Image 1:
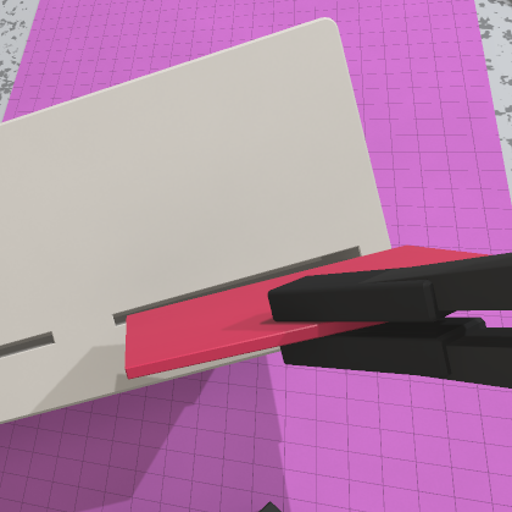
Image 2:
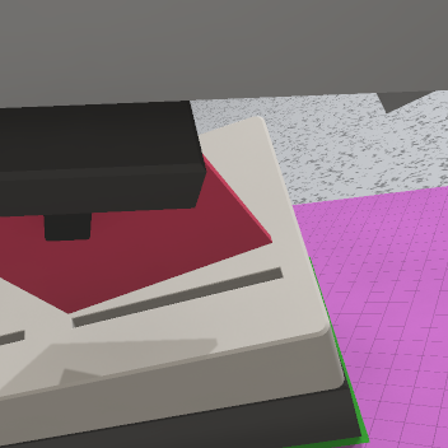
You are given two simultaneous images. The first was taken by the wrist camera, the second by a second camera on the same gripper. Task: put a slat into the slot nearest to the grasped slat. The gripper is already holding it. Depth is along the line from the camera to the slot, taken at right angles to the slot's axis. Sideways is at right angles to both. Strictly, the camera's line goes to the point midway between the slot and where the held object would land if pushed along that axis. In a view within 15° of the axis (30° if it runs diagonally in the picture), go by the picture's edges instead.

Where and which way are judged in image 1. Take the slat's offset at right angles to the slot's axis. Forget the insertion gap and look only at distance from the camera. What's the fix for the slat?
Move it toward the camera.
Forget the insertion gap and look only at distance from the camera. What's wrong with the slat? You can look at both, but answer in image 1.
Too far from the camera.
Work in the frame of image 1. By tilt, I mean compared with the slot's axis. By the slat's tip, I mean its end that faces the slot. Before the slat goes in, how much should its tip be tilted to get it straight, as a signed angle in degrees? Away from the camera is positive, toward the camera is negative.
-8°
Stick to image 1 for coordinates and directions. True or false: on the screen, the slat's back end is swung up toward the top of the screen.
False
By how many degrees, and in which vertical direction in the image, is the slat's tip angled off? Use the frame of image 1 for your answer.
6° up
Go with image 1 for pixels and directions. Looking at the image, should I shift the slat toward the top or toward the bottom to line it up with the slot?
Shift it toward the bottom of the image.
